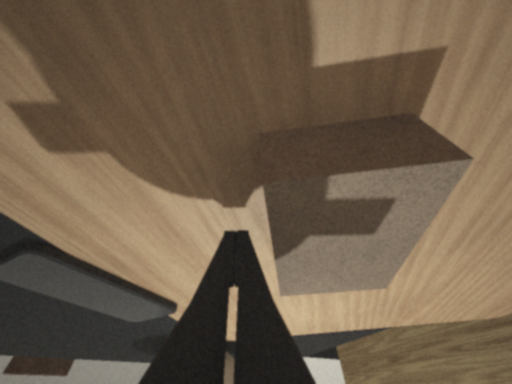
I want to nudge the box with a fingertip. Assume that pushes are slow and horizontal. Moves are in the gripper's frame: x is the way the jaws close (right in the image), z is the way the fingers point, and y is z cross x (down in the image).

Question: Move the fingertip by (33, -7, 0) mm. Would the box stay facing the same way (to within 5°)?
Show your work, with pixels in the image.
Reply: The push goes from (236, 233) to (297, 224).
In the image, it goes mostly right.
The center of mass is at (332, 223).
The push's line passes through the center of mass.
Pushing right, through the center of mass, slides it with almost no turn.
Answer: Yes.

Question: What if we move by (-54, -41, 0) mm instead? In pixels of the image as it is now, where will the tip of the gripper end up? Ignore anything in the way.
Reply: (100, 179)

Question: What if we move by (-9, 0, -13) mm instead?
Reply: (218, 254)

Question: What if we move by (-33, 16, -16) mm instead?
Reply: (179, 274)
